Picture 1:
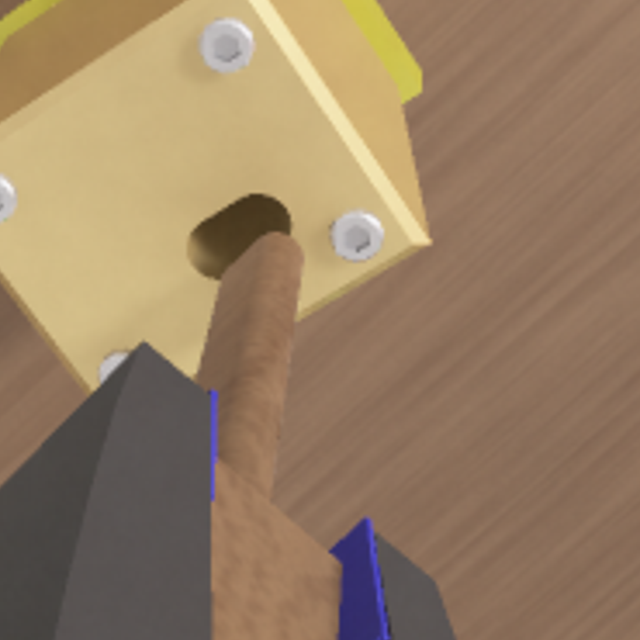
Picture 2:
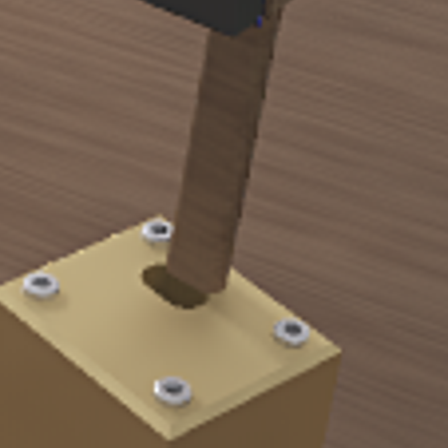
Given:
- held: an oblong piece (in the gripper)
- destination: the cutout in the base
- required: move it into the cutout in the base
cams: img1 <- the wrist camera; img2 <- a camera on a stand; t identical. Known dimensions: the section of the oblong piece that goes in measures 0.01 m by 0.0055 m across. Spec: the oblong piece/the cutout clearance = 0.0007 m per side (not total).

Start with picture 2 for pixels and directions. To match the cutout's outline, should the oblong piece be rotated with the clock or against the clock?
with
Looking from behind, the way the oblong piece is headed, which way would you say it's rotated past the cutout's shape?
Counterclockwise.
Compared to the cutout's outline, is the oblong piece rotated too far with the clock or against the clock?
against
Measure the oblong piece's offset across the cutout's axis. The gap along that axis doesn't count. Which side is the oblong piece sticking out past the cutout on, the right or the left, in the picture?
right
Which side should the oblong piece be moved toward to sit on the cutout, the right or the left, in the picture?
left
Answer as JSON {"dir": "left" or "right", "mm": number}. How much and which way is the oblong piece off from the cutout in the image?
{"dir": "right", "mm": 3}
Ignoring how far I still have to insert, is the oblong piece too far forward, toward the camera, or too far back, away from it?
It's too far back.
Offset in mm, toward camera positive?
-3 mm
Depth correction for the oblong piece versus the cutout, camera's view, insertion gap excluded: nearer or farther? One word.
nearer
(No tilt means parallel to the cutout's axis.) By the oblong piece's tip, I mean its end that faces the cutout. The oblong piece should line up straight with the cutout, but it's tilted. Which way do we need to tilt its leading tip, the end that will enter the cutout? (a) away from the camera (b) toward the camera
b
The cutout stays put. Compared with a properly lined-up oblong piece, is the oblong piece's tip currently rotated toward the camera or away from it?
The tip is rotated 3° away from the camera.
